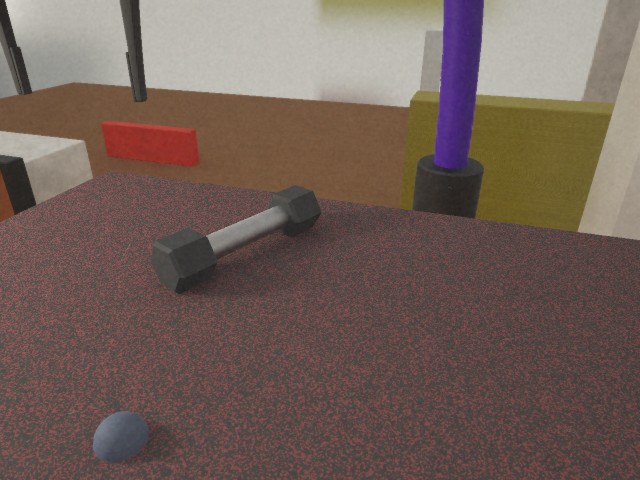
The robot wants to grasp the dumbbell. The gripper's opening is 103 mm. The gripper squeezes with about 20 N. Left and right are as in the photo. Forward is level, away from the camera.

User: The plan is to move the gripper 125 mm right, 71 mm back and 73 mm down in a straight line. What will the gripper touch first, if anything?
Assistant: Nothing
